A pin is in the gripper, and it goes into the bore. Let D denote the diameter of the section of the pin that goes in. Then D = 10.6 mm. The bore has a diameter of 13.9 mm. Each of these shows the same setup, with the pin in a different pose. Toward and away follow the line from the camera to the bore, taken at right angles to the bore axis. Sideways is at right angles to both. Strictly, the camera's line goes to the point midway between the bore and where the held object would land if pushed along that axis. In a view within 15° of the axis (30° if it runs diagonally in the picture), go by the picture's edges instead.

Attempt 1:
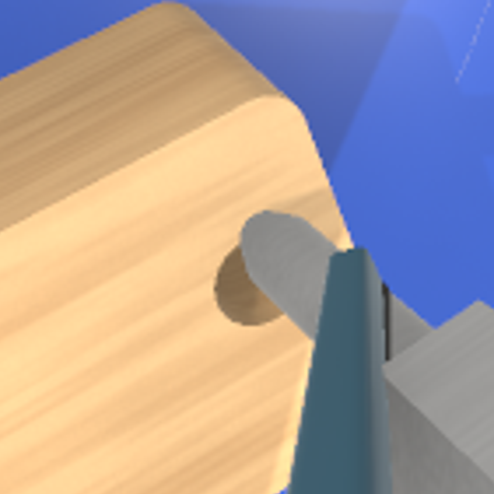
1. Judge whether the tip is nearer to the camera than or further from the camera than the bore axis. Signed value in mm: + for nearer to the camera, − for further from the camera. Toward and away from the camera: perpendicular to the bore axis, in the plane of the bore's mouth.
+7.5
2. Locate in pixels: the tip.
[262, 235]
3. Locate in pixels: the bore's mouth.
[261, 279]
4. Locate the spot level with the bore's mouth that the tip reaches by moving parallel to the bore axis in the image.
[254, 225]

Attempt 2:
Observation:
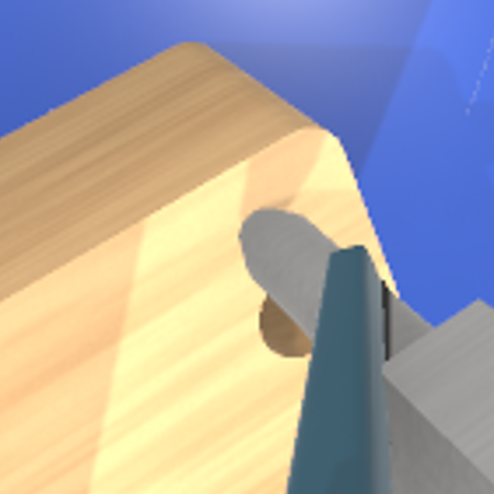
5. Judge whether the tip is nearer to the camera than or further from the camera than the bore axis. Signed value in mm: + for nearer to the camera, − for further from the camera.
+15.5
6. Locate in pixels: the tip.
[262, 232]
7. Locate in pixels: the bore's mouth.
[303, 311]
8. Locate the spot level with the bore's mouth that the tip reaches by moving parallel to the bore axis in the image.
[256, 226]

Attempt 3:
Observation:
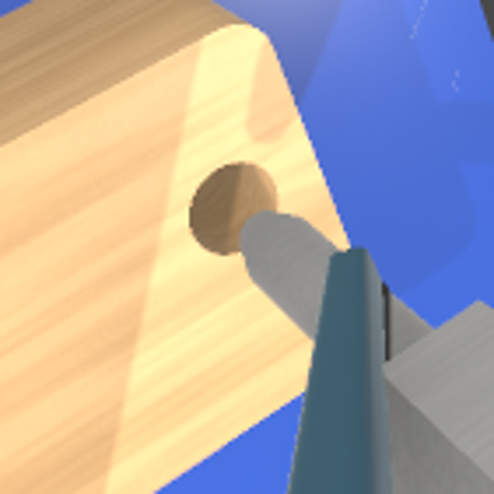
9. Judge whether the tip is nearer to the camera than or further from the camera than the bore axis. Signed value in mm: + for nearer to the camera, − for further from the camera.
0.0
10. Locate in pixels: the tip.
[262, 235]
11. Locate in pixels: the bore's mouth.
[234, 208]
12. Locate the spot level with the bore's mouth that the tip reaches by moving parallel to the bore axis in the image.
[234, 208]

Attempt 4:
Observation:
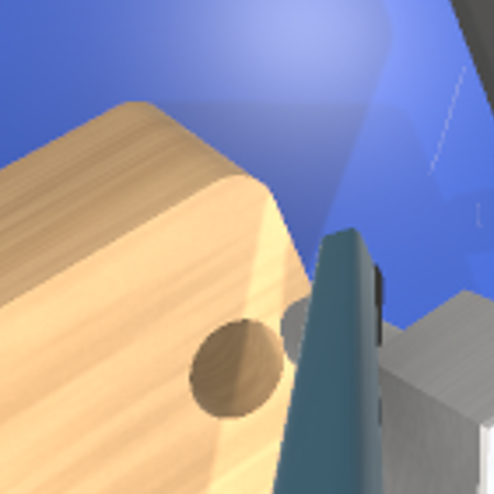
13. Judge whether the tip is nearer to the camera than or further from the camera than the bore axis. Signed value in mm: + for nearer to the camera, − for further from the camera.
-2.6
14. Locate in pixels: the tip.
[303, 324]
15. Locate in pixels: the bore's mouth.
[237, 369]
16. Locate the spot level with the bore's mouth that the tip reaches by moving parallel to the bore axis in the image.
[301, 322]

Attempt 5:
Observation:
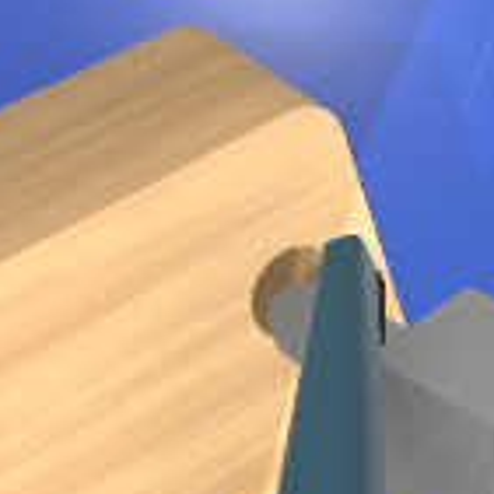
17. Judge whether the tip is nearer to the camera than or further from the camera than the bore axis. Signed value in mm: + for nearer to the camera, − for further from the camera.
0.0
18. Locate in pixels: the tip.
[292, 313]
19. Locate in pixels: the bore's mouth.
[296, 293]
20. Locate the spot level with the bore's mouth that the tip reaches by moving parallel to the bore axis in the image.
[284, 305]

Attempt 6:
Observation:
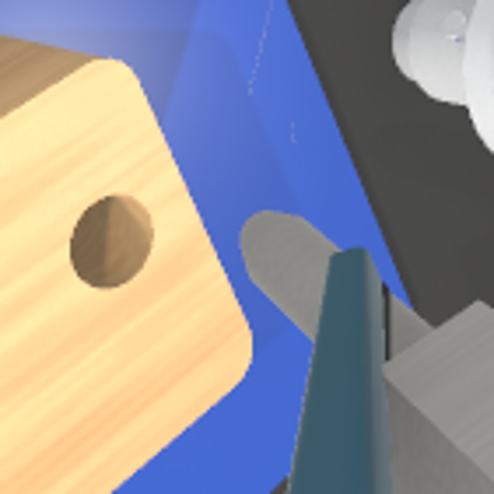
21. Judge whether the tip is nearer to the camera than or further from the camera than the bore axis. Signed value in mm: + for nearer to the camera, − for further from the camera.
-5.3
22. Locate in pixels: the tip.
[262, 235]
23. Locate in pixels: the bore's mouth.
[112, 241]
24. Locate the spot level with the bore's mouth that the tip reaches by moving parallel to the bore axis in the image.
[162, 199]

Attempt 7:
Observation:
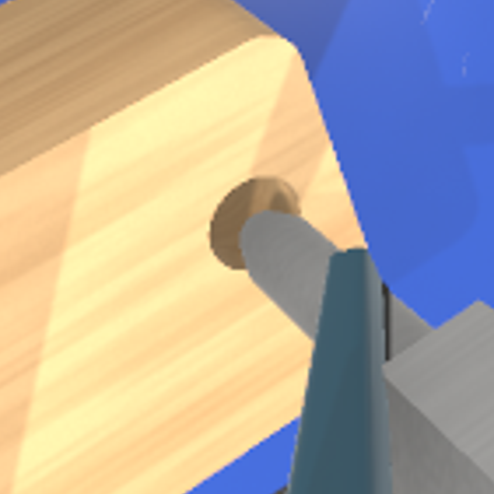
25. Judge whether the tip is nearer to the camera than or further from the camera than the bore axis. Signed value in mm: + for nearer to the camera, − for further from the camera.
-1.7
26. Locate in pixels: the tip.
[262, 235]
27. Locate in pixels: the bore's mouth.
[255, 223]
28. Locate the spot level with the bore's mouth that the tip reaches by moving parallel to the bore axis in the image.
[260, 232]

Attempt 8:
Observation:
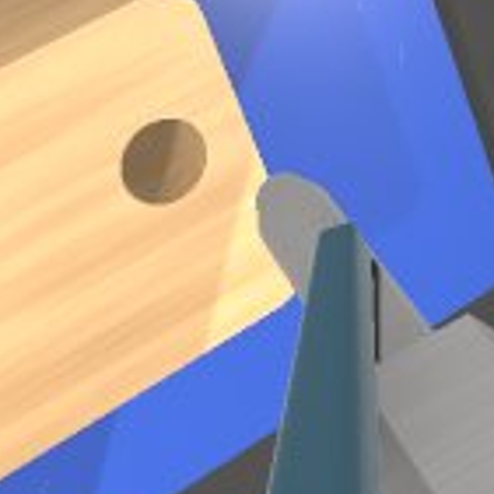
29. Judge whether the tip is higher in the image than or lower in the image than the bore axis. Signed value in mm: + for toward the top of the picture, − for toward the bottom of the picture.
+4.2
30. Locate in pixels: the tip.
[279, 195]
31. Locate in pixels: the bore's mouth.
[164, 161]
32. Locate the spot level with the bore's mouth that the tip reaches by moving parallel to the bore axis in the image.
[207, 128]
